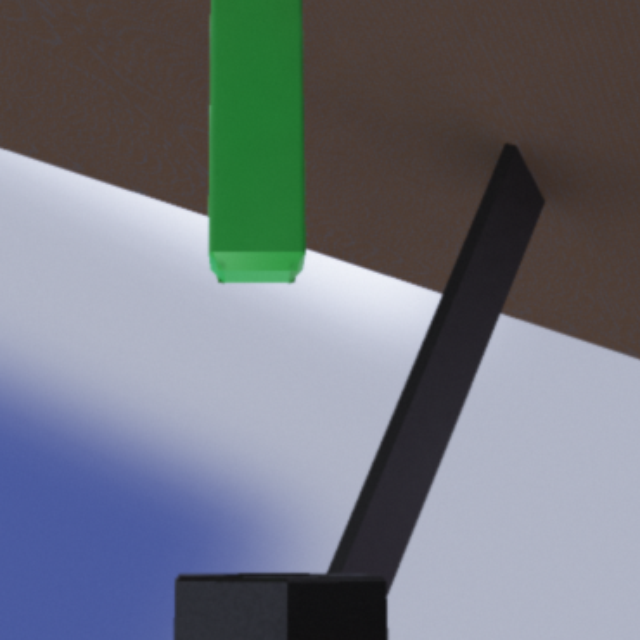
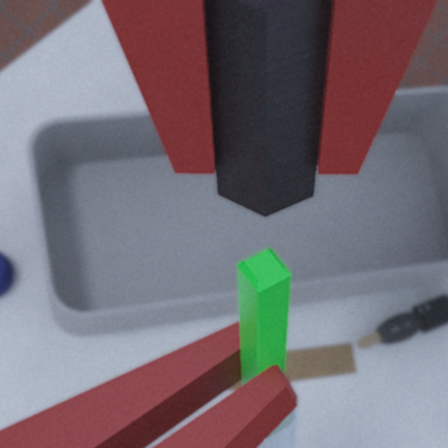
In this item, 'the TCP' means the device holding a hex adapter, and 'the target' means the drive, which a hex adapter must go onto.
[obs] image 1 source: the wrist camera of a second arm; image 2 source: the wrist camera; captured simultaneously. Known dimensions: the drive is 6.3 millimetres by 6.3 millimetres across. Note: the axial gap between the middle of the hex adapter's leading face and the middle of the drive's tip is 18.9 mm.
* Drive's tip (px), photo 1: (257, 276)
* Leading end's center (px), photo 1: (276, 574)
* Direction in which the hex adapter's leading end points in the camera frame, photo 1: [0.00, -0.95, 0.30]
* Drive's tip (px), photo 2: (264, 265)
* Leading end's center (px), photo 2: (266, 176)
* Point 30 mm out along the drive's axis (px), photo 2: (265, 124)
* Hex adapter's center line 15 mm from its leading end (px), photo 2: (267, 91)
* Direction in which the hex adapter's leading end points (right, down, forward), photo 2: [0.00, 0.53, 0.85]
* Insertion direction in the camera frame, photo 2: [0.00, 0.53, 0.85]
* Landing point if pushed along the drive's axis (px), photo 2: (265, 257)
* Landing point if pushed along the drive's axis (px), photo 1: (274, 279)

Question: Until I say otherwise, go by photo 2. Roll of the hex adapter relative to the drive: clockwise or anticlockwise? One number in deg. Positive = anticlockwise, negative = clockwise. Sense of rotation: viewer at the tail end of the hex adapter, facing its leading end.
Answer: -3.5

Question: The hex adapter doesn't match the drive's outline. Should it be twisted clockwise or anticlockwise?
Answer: anticlockwise

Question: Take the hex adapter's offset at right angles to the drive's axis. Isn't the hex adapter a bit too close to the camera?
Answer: No

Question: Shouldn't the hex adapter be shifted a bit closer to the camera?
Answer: Yes

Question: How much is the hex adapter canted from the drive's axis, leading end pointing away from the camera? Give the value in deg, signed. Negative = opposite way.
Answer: 0.0

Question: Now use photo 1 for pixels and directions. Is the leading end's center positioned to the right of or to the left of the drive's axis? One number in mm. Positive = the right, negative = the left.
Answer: 1.2

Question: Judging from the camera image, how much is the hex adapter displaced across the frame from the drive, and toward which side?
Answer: 1.2 mm toward the right
